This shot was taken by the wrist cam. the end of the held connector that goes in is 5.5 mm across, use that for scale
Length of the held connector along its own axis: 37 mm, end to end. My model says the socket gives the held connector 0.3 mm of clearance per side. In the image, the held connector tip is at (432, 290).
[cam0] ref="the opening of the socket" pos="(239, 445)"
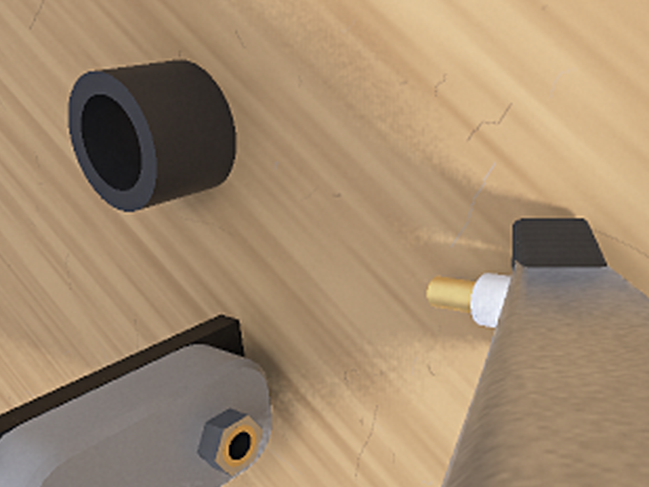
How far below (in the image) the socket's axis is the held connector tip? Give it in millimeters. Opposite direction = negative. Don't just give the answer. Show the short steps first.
Tip at (432, 290), socket at (239, 445)
Gap along the axis ≈ 43.7 mm
Pushed straight in, it lands at (262, 251)
Its miss has a component of 191.3 px toward the top of the picture
Scale that way ≈ 4.86 px/mm
Offset = 191.3 / 4.86 = 39.4 mm
Answer: -39.4
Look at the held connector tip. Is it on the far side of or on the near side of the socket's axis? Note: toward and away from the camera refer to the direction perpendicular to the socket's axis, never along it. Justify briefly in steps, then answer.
Tip at (432, 290), socket at (239, 445)
Gap along the axis ≈ 43.7 mm
Pushed straight in, it lands at (262, 251)
Its miss has a component of 47.0 px to the near side
Scale that way ≈ 3.45 px/mm
Offset = 47.0 / 3.45 = 13.6 mm
Answer: near side
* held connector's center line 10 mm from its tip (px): (480, 298)
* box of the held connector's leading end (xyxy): [426, 280, 439, 301]
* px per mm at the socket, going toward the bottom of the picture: 4.9
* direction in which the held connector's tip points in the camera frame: [-0.83, -0.11, 0.55]
